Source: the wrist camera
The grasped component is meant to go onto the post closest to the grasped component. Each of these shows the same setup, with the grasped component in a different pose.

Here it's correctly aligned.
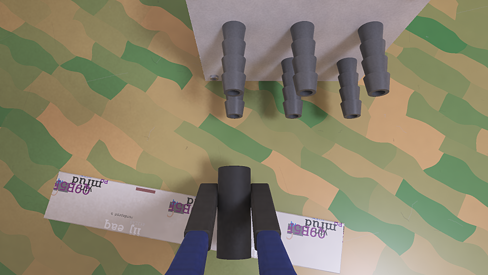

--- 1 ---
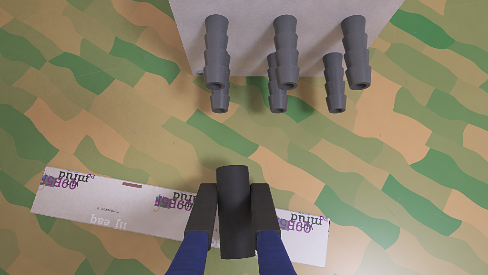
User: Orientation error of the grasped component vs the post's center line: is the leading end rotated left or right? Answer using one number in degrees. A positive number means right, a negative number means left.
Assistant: -4
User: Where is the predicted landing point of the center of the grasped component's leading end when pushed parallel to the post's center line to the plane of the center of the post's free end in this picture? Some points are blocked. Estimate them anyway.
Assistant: (232, 111)

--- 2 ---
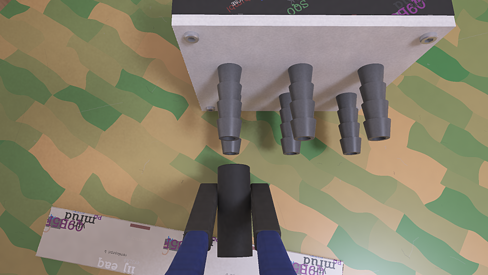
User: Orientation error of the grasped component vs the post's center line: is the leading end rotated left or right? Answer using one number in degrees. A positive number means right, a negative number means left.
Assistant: -1
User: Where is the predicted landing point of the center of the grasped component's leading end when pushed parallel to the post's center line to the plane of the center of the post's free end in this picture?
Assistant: (233, 153)

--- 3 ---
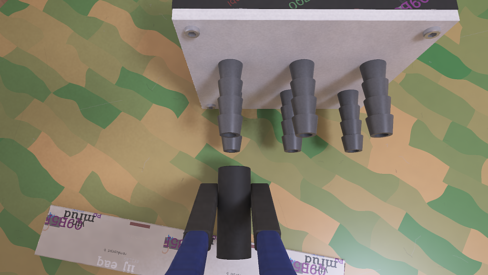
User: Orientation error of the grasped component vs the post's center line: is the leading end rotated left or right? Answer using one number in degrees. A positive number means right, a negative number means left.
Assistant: 0
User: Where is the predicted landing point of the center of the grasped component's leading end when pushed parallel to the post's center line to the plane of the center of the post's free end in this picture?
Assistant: (234, 151)

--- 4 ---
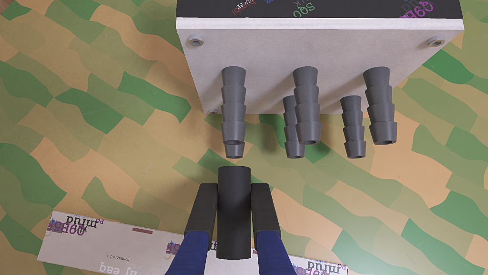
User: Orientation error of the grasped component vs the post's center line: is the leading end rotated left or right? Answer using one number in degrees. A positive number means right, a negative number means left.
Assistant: 0
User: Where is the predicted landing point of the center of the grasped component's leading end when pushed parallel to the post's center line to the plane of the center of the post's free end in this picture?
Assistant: (234, 157)

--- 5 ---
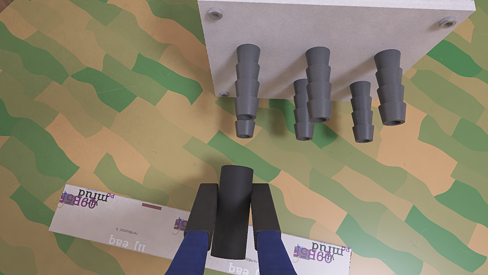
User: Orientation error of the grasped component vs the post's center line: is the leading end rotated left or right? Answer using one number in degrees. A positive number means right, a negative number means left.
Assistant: 4
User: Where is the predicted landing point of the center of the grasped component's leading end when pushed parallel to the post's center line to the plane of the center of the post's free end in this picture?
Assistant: (238, 135)

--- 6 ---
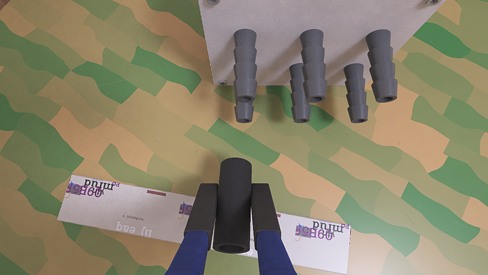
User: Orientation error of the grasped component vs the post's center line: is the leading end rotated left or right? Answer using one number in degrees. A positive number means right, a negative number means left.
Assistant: 3
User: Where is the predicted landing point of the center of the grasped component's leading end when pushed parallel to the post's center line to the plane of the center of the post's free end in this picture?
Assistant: (236, 120)

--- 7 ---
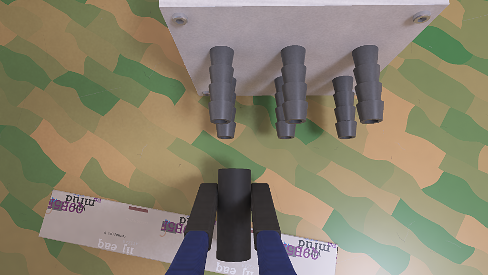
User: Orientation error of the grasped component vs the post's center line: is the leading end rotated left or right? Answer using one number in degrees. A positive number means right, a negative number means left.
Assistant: 0
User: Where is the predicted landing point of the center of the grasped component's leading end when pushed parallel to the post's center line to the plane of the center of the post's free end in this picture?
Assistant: (234, 137)
